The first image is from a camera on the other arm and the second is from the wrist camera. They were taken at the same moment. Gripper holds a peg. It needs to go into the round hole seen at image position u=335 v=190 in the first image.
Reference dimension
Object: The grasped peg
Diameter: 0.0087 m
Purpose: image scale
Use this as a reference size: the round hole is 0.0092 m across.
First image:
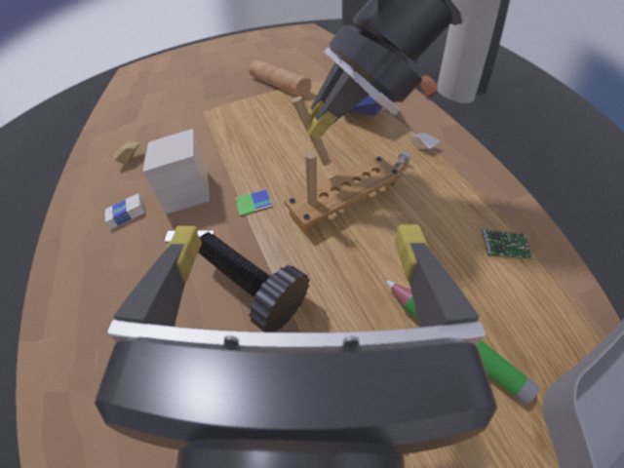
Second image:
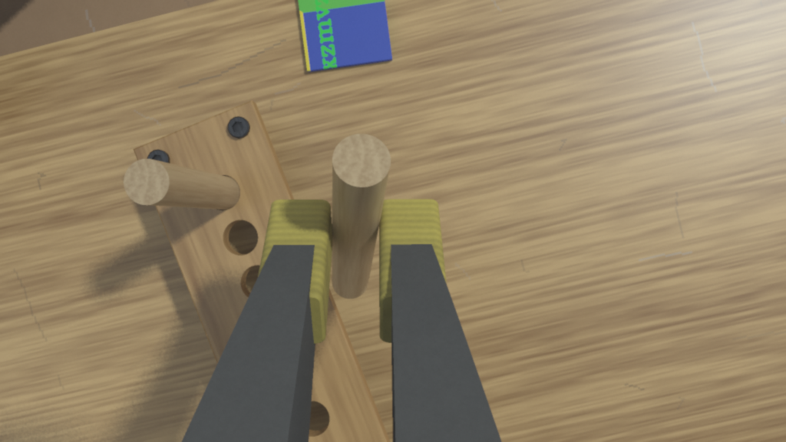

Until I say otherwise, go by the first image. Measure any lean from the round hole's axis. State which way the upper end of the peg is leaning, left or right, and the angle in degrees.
Left, 21 degrees
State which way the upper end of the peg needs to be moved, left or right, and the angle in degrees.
Right, 21 degrees
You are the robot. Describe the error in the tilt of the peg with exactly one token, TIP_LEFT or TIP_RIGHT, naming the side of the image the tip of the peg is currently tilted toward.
TIP_RIGHT
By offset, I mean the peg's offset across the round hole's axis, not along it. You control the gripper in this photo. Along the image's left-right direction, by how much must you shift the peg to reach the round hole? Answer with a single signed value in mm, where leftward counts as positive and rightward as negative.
-8 mm
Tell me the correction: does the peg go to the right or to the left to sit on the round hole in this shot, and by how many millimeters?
To the right, 8 millimeters
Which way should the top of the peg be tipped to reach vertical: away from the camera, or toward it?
toward
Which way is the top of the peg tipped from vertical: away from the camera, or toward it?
away
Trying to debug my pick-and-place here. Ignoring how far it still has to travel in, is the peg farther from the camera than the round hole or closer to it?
Farther
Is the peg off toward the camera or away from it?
away
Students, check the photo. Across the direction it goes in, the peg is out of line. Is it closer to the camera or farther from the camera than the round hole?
Farther
